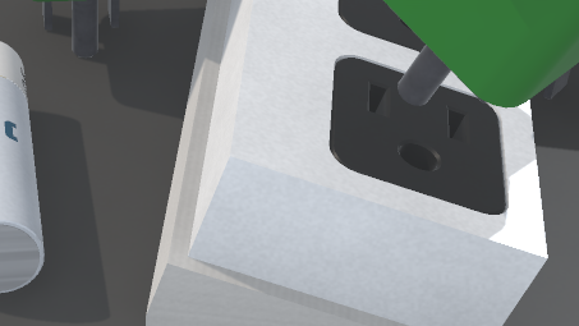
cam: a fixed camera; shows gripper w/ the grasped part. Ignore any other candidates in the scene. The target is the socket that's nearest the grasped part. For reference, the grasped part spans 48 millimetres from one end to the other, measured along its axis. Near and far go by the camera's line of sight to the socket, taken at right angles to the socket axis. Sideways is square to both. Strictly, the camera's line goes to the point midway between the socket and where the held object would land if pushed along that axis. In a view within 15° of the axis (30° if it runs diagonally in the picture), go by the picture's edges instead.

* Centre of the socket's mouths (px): (419, 131)
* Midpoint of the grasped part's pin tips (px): (438, 75)
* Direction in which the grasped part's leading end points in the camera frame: [-0.27, 0.42, 0.87]
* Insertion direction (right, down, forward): [-0.28, 0.65, 0.70]
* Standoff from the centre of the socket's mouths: 11.6 mm
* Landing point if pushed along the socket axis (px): (403, 139)

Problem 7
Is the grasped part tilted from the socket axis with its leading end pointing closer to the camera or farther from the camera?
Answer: Farther

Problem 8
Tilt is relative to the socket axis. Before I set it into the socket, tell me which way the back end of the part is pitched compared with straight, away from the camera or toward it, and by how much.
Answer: Toward the camera by 15°

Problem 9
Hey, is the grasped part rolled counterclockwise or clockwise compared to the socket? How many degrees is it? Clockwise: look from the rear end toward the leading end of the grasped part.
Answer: Clockwise, 35°

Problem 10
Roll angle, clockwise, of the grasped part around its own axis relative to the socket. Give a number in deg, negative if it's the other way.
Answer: 35

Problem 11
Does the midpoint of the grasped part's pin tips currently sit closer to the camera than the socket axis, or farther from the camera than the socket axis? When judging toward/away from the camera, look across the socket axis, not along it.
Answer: Closer

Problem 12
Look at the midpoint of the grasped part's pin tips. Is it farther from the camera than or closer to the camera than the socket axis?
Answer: Closer

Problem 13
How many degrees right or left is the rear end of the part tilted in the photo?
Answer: 7° right.

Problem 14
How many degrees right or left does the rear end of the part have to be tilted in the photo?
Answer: 7° left.
